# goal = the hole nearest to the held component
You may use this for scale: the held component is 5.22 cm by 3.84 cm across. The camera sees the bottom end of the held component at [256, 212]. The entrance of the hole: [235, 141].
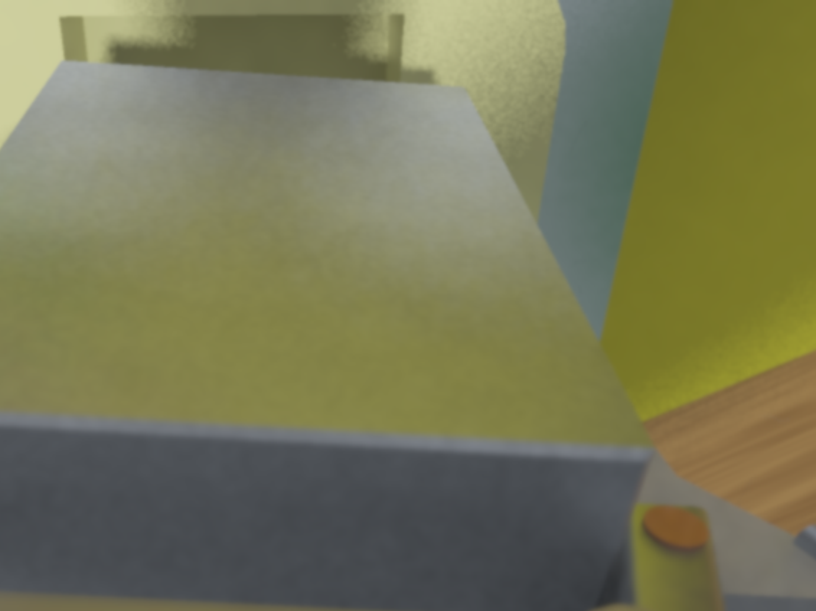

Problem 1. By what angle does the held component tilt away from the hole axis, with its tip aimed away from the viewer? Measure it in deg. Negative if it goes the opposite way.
1
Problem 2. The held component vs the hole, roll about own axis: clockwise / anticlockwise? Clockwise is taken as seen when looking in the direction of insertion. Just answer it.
clockwise
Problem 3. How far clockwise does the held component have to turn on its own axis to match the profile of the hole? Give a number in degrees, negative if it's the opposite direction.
-4
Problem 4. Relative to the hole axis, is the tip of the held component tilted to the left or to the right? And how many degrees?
right, 1 degree
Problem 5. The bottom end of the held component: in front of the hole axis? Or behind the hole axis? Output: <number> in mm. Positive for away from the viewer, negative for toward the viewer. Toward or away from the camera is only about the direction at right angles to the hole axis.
-0.6
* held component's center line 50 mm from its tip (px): [245, 407]
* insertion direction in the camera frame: [0.00, -0.58, 0.81]
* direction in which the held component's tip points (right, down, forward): [0.01, -0.57, 0.82]
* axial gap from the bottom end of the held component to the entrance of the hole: 30.3 mm
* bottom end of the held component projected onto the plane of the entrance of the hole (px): [258, 139]
